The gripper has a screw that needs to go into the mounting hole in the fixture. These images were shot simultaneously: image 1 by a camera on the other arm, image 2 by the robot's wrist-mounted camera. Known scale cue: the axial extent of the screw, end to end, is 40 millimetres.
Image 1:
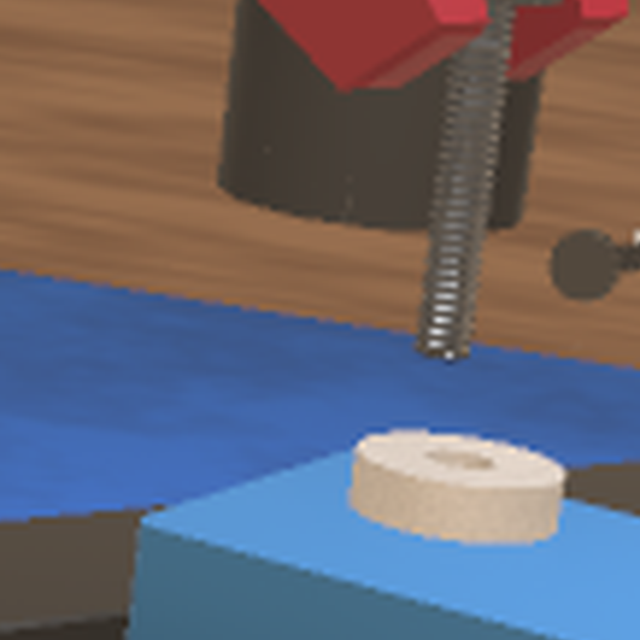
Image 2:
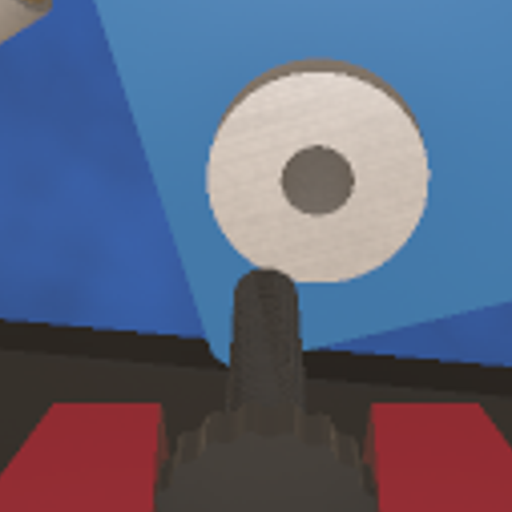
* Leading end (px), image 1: (441, 353)
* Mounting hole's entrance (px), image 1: (460, 459)
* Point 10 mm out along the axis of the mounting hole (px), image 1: (475, 360)
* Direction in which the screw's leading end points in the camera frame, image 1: [-0.09, 0.92, 0.37]
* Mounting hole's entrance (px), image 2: (317, 181)
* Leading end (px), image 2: (266, 296)
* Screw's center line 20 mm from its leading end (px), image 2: (266, 394)
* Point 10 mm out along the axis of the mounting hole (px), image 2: (316, 216)
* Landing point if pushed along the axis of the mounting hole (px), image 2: (269, 262)
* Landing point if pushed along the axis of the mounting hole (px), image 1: (429, 435)

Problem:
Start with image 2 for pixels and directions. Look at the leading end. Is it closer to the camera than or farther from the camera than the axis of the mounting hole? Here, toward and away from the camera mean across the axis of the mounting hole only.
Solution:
Farther

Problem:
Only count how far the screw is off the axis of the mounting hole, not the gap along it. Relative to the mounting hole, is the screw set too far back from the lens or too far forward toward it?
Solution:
Too far back from the lens, 9 mm.

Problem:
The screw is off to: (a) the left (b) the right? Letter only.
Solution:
a

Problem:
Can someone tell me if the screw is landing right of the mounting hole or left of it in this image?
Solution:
It's landing left of it.

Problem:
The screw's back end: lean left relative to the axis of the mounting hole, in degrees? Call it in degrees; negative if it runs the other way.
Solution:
-2

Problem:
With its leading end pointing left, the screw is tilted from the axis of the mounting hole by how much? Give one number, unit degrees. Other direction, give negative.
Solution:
2

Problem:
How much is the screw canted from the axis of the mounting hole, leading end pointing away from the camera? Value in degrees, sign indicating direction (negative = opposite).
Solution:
1
